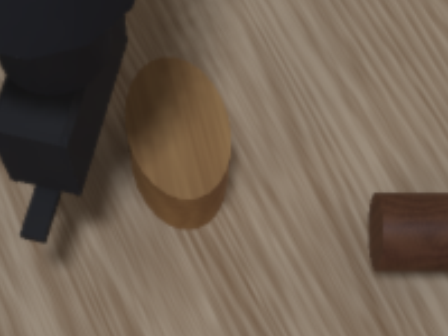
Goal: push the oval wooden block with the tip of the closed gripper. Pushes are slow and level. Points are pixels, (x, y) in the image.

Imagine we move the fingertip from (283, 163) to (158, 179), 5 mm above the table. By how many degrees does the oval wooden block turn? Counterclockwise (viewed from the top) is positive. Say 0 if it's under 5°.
-32
